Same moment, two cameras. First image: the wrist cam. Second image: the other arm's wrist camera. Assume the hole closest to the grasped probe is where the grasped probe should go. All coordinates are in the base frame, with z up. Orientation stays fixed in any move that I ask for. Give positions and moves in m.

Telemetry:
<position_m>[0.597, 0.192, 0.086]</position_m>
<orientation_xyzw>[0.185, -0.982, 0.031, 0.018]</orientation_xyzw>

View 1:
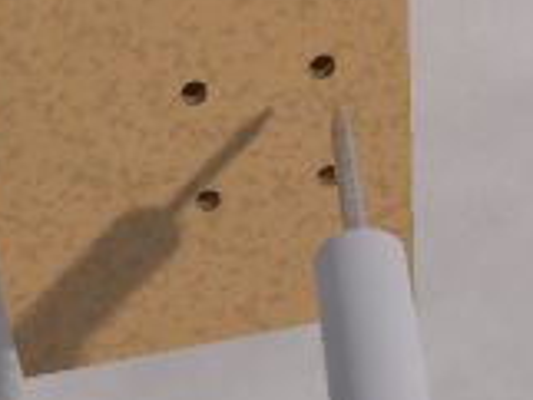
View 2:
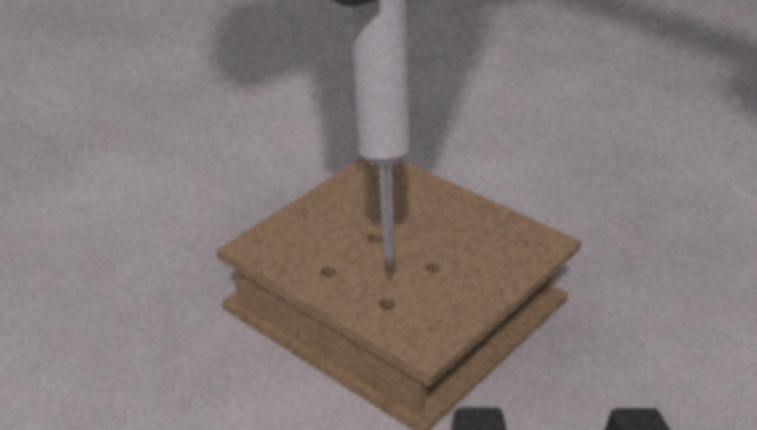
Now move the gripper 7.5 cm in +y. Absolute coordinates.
[0.597, 0.267, 0.086]
